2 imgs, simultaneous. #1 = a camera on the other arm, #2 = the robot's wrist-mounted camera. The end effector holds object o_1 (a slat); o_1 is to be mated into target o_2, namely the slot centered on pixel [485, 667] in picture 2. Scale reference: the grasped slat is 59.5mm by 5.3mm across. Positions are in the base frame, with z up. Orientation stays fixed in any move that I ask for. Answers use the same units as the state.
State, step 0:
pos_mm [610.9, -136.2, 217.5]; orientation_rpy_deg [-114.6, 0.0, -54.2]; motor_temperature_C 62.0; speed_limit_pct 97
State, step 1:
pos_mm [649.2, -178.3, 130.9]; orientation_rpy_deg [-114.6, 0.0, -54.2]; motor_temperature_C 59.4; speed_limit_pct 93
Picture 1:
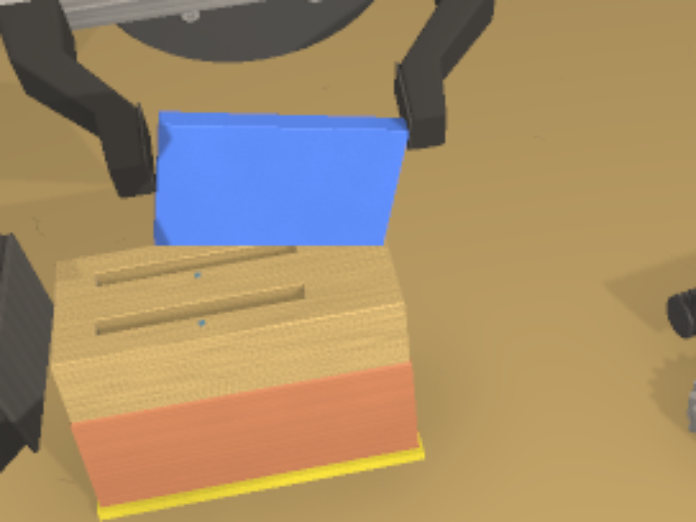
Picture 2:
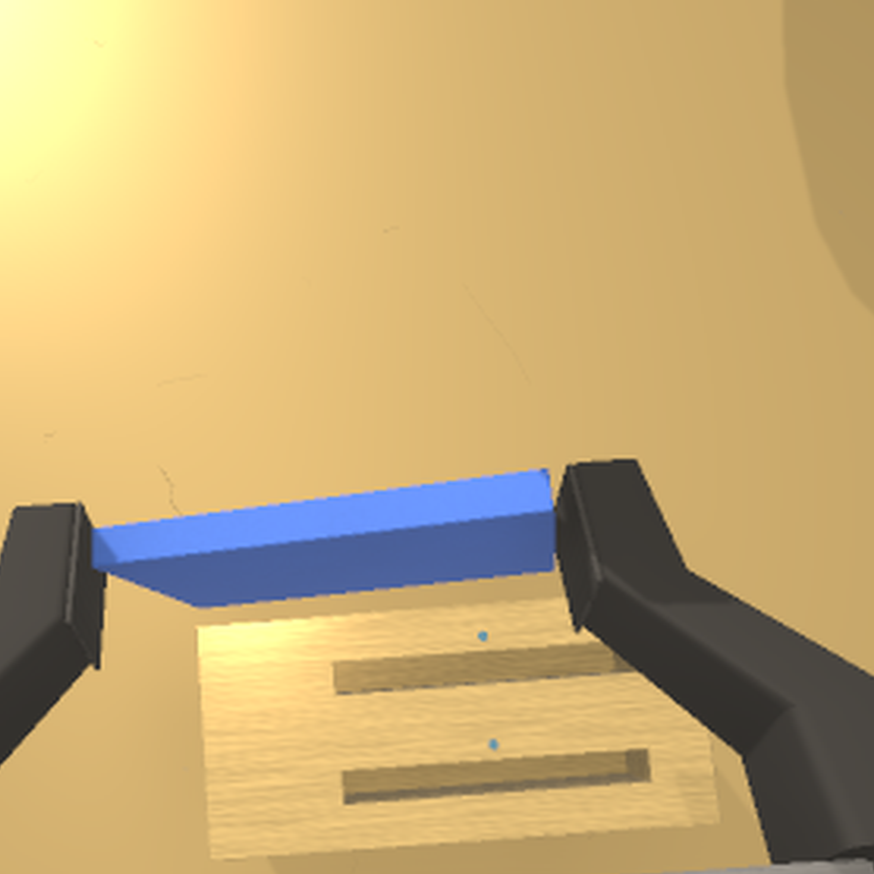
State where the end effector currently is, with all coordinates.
[649.2, -178.3, 130.9]
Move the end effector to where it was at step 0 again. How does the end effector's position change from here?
[-38.3, 42.1, 86.6]
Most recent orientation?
[-114.6, 0.0, -54.2]
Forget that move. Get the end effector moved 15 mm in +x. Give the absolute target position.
[664.2, -178.3, 130.9]
